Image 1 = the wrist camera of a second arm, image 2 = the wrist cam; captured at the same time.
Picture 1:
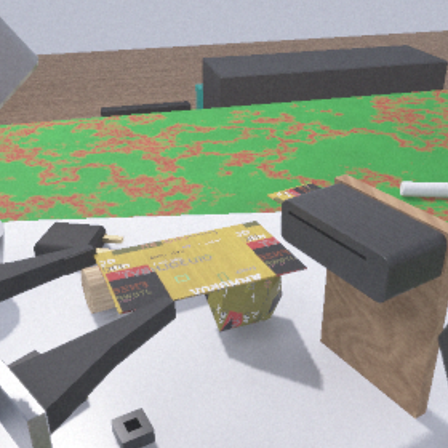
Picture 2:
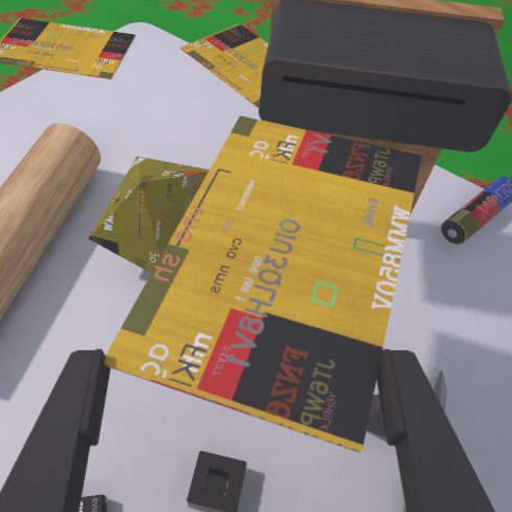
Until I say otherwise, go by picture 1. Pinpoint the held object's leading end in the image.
(280, 242)
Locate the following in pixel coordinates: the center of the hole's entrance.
(324, 234)
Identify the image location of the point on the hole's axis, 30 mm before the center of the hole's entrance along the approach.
(274, 251)
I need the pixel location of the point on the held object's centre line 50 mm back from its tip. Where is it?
(182, 264)
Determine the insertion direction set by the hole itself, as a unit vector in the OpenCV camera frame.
[0.85, -0.25, 0.47]
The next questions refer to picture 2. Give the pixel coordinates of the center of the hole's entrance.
(372, 90)
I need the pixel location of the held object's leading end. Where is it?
(327, 135)
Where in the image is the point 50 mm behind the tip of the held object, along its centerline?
(277, 266)
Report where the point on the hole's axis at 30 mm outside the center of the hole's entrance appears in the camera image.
(373, 156)
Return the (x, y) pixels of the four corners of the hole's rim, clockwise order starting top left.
(284, 76), (463, 99), (461, 104), (284, 81)
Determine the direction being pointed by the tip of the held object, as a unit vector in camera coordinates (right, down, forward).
[0.33, -0.76, 0.56]
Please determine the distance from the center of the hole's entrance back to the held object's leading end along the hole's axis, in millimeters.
17.5 mm
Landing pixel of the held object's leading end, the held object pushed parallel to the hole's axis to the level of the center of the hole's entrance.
(330, 99)
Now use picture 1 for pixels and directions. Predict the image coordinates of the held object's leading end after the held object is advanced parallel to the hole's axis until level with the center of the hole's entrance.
(307, 233)
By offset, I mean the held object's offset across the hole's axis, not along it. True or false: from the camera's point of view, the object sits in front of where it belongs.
False
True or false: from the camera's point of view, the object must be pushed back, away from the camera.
False
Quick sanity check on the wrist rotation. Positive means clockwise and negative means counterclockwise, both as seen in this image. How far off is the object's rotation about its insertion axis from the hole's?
-3°
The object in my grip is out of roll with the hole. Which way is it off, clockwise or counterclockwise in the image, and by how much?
Counterclockwise, by 3°.
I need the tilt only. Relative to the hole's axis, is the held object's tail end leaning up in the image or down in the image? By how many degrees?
Up, 6°
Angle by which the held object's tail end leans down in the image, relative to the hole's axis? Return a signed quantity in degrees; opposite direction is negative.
-6
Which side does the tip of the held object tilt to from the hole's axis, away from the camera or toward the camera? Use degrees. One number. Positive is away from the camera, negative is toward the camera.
-9
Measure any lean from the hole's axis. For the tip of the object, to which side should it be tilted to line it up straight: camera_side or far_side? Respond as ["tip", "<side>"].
["tip", "far_side"]
